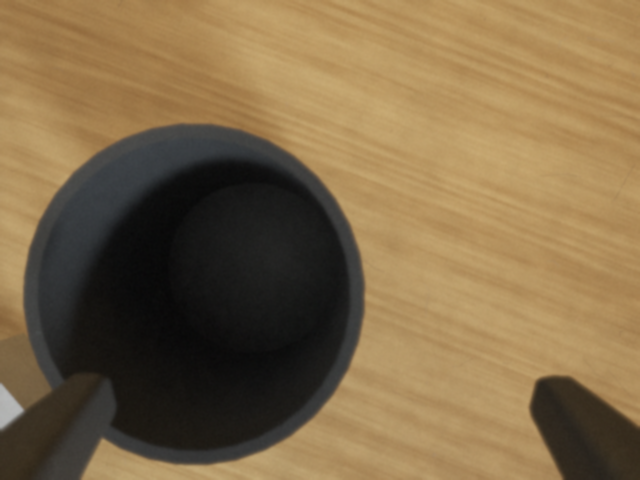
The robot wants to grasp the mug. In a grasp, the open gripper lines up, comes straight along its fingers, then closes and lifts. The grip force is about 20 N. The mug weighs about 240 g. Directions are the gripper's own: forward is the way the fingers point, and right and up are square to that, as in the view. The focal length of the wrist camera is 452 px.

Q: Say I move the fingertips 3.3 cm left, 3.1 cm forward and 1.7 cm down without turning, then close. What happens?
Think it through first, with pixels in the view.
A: Open fingertips: [54, 356] and [355, 357]
Their height above the table: 7.6 cm
Way in: clear.
The fingers overlap it by 2.3 cm from their tips.
Width at the pads: 7.3 cm
Once gripped, the pads press on it about 20° from head-on.
Weight: about 240 g
Center of mass: [225, 286]
The pads can hold that.
Answer: It's held firmly, and lifts cleanly.
